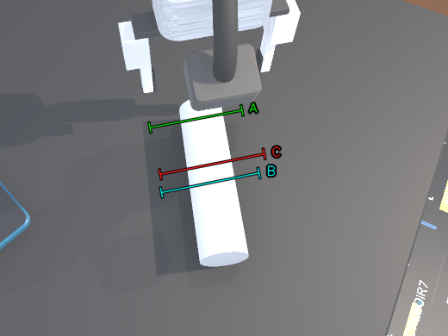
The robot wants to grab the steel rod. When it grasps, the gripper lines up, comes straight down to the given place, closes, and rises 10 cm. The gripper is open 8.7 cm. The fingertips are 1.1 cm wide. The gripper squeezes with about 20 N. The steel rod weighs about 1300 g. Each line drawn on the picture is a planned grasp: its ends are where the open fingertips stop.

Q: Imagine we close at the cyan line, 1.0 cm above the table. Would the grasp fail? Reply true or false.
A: false
